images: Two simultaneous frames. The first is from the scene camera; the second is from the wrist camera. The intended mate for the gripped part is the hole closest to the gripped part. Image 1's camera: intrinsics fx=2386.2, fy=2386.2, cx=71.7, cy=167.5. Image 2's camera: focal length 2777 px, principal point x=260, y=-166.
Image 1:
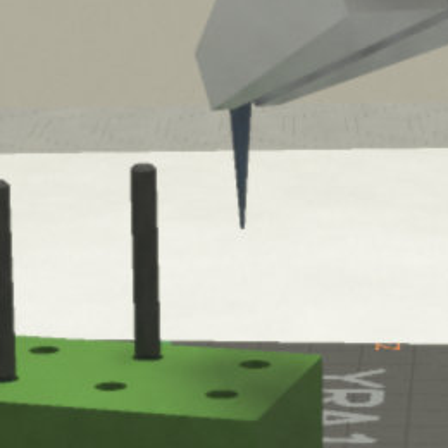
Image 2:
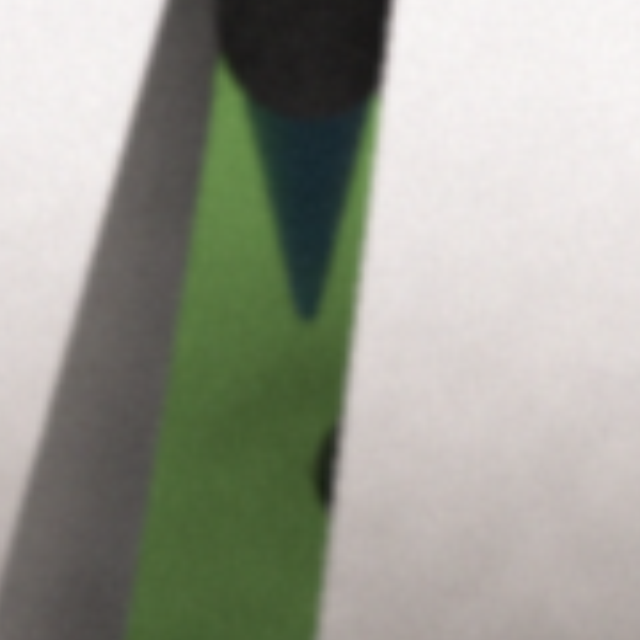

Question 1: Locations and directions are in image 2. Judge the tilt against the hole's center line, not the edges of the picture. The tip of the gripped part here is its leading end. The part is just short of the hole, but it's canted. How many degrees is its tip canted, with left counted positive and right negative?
+2.4°
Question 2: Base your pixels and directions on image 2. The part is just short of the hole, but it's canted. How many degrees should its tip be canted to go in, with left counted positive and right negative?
-2.4°
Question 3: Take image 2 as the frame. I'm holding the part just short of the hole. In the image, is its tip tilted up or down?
Down
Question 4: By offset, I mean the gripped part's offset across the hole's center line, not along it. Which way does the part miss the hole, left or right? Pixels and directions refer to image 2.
left
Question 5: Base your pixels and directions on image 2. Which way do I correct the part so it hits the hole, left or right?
right
